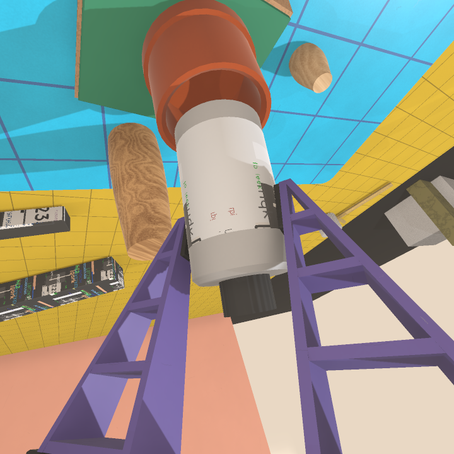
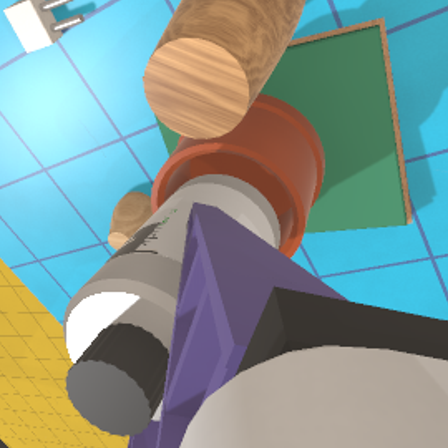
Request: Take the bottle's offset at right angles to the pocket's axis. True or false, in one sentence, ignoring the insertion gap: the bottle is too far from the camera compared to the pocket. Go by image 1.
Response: False, it is not too far from the camera.
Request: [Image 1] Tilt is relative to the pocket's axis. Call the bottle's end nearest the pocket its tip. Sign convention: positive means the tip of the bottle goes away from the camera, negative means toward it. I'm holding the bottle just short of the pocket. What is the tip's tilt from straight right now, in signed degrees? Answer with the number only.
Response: -6
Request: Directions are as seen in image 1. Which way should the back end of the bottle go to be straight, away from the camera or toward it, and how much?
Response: Toward the camera, 6 degrees.
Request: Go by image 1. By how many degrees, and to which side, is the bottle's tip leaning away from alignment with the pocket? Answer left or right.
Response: 5 degrees, right
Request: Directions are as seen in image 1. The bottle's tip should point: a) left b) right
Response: a
